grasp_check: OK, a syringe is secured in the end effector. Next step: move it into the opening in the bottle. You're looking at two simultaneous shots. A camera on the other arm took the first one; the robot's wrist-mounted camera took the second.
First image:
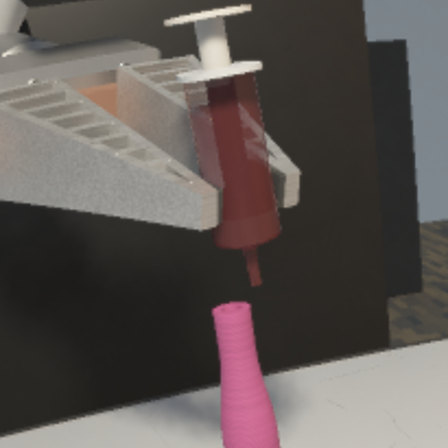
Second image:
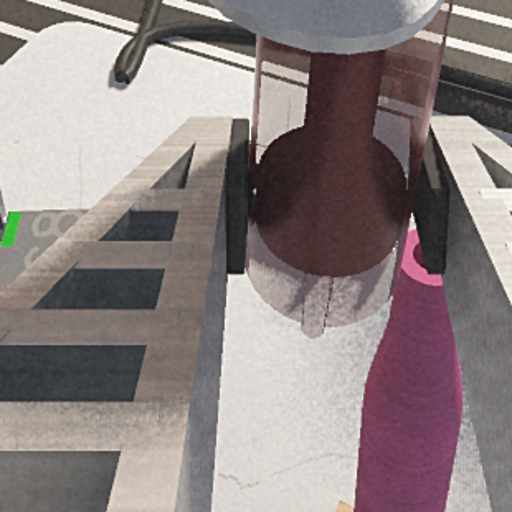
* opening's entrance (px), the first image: (231, 308)
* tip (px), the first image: (256, 284)
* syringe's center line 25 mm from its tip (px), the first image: (240, 197)
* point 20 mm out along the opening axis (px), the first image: (220, 232)
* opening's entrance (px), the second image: (431, 255)
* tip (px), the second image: (312, 327)
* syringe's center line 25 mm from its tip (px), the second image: (330, 188)
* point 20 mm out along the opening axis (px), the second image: (446, 148)
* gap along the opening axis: 0 mm
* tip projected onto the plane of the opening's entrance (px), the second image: (312, 329)
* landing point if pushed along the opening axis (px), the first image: (256, 285)
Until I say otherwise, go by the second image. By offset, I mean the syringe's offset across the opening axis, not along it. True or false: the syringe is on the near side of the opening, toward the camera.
True
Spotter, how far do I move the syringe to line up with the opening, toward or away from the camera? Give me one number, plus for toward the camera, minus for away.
-14 mm
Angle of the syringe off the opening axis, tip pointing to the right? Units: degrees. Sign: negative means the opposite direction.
-3
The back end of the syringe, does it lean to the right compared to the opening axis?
yes
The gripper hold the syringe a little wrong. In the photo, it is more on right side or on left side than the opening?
Left side
